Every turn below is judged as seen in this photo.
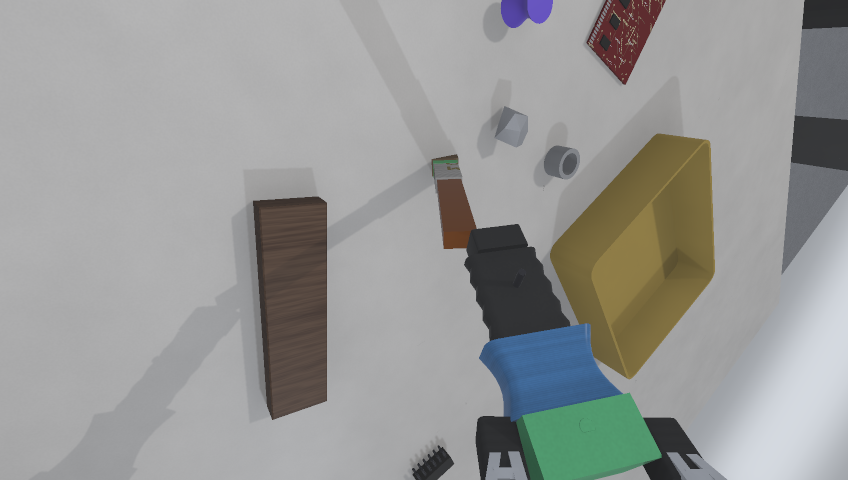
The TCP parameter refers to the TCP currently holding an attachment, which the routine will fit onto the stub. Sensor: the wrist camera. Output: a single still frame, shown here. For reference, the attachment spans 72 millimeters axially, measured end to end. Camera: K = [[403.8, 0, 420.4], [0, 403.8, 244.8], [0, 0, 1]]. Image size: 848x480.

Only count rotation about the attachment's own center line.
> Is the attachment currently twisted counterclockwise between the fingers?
No

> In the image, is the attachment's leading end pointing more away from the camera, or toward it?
Away
